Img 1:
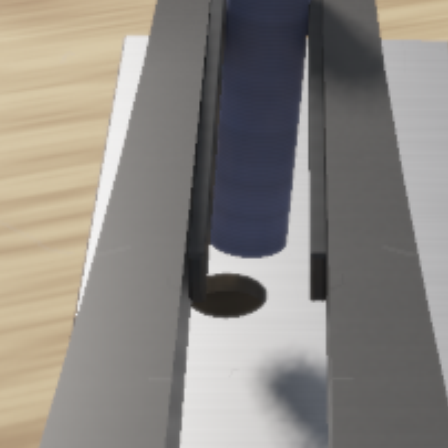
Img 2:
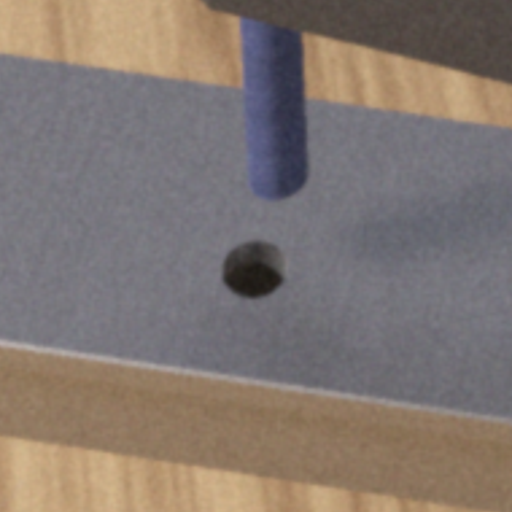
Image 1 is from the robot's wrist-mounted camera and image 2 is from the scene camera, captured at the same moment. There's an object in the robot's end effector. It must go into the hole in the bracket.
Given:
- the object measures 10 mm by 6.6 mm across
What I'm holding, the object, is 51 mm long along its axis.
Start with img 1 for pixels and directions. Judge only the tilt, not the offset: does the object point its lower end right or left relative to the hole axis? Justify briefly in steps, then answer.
Lower end at [247, 239]
30 mm back along its center line: [266, 33]
If it were straight, that would be at [250, 49]
The difference has a component of 16.7 px right
At about 8.39 px/mm, that's 16.7 / 8.39 = 2.0 mm
Its top leans asin(2.0 / 30) = 4° that way, so its lower end points left
So: left
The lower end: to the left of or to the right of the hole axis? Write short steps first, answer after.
Lower end at [247, 239], hole at [226, 295]
Gap along the axis ≈ 11.2 mm
Pushed straight in, it lands at [246, 305]
Its miss has a component of 20.3 px right
Scale that way ≈ 7.7 px/mm
Offset = 20.3 / 7.7 = 2.6 mm
So: right
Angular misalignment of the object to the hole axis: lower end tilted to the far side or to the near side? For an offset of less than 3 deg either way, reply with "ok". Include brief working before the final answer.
Lower end at [247, 239]
30 mm back along its center line: [266, 33]
If it were straight, that would be at [250, 49]
The difference has a component of 17.4 px to the far side
At about 5.4 px/mm, that's 17.4 / 5.4 = 3.2 mm
Its top leans asin(3.2 / 30) = 6° that way, so its lower end points to the near side
So: near side
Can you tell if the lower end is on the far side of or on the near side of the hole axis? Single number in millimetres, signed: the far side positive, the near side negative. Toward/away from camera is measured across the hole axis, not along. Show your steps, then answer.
Img 1: lower end at [247, 239], hole at [226, 295]
Img 2: lower end at [278, 176], hole at [254, 269]
Let g be the gap along the axis, d the offset away from img 1's camera, and s the offset to the right in img 1
s ≈ 2.6 mm
In img 1 it looks 6.3 mm out along the axis: 0.67 g + 0.74 d - 0.01 s = 6.3
In img 2 it looks 1.9 mm across the axis (right is positive): -1.0 d + 0.09 s = 1.9
Solving: g = 11.3 mm, d = -1.7 mm
So: -1.7
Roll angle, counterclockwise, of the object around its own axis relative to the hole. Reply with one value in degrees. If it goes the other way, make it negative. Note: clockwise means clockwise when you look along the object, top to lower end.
0
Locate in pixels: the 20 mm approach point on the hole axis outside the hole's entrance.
[227, 177]
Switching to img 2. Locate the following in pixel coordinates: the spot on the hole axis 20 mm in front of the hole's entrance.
[265, 123]
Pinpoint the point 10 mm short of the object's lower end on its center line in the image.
[274, 98]
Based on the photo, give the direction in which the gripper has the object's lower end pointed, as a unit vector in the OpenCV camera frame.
[0.04, 0.76, 0.65]
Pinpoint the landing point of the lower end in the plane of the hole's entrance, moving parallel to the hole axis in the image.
[272, 256]
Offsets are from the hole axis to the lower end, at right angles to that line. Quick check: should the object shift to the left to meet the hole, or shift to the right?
It should shift to the left.
